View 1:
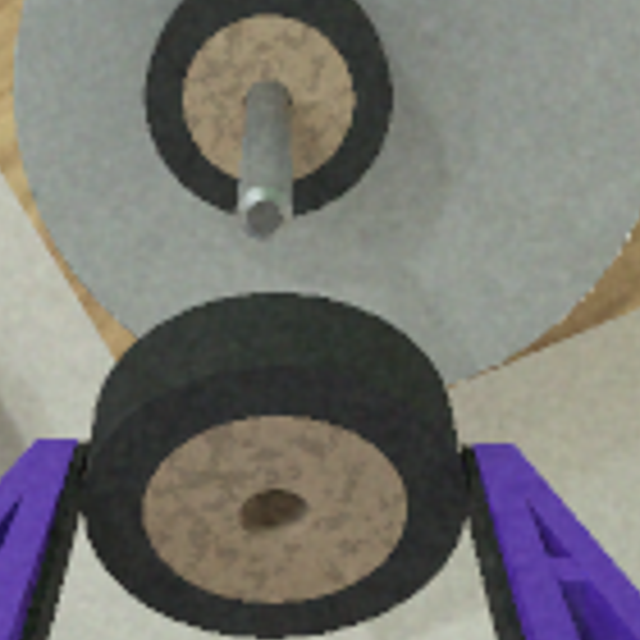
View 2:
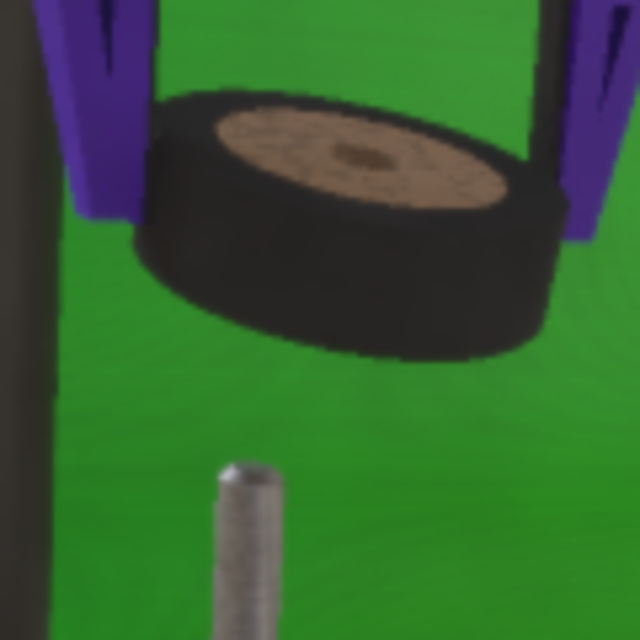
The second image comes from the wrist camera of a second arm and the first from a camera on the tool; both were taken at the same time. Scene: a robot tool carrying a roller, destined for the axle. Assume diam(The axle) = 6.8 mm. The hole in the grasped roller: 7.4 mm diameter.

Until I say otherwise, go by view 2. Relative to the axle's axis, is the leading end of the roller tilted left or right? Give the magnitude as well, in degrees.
left, 6°

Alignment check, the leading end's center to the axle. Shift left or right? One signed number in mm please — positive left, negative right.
7.8

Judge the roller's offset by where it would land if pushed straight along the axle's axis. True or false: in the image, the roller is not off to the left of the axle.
True

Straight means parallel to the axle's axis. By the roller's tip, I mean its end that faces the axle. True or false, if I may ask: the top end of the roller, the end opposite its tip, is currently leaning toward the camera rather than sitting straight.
True

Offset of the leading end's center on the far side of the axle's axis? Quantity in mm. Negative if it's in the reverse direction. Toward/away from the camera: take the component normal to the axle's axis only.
-15.5

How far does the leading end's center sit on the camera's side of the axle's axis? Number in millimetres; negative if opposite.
15.5
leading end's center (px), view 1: [272, 433]
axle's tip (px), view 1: [264, 217]
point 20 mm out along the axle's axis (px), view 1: [262, 281]
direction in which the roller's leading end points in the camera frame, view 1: [-0.02, -0.62, 0.79]
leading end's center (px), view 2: [341, 284]
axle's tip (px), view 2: [252, 466]
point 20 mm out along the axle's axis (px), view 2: [260, 272]
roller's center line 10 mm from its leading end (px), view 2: [359, 183]
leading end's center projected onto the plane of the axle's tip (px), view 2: [329, 505]
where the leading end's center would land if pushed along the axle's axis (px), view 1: [273, 348]
